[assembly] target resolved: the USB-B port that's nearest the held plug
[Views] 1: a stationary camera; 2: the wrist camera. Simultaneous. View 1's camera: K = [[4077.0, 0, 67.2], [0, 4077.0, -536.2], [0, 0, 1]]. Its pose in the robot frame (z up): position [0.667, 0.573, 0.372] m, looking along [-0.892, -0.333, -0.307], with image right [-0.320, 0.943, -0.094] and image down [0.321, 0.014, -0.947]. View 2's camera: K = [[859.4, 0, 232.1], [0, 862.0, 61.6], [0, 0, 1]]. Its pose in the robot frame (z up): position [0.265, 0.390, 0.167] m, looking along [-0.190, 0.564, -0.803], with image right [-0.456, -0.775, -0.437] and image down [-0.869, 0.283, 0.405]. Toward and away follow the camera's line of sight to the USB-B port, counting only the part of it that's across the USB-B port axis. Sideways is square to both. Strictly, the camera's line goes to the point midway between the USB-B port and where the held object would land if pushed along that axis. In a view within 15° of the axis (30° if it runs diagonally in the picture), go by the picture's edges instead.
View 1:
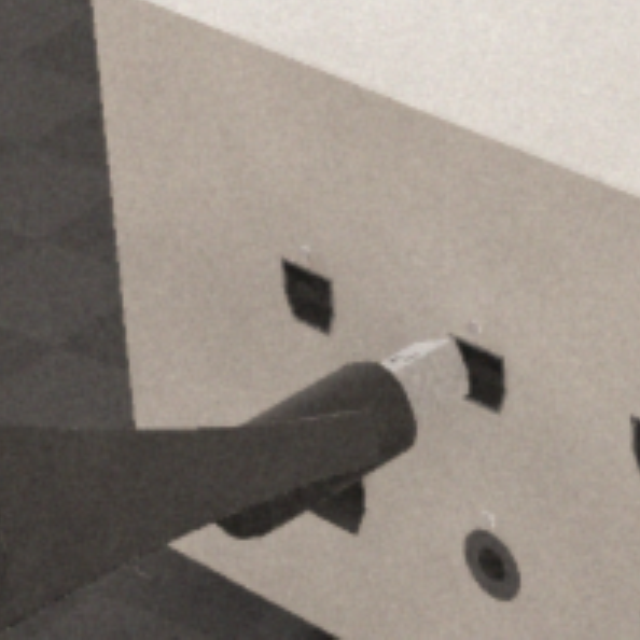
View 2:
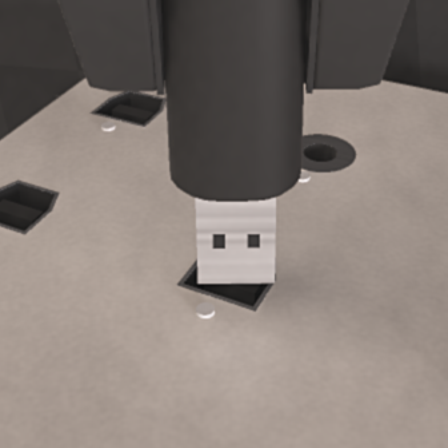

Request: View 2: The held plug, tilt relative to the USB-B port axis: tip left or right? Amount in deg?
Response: 0.0°
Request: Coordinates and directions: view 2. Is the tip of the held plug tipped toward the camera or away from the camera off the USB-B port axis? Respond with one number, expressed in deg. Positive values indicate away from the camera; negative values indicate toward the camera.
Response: 0.0
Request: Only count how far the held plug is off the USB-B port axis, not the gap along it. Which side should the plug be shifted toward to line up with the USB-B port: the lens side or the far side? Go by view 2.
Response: the far side
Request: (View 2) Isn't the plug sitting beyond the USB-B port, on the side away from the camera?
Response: No
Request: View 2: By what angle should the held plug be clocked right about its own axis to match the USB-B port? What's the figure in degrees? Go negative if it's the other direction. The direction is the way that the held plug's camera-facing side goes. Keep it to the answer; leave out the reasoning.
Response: -26.0
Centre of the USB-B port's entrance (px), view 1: (478, 375)
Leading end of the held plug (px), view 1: (445, 366)
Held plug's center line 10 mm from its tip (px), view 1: (390, 399)
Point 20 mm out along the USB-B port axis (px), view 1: (367, 440)
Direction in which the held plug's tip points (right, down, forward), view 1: [0.75, -0.27, 0.61]
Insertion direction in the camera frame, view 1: [0.75, -0.27, 0.61]
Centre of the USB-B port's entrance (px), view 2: (233, 273)
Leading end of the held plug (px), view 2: (236, 262)
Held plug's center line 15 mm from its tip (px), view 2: (235, 143)
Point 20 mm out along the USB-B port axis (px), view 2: (231, 120)
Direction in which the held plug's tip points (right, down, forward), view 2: [0.01, 0.90, 0.45]
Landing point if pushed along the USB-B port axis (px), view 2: (236, 291)
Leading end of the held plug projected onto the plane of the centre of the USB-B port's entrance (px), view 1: (467, 353)
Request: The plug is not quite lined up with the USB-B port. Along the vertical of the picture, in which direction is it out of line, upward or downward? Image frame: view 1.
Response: Upward
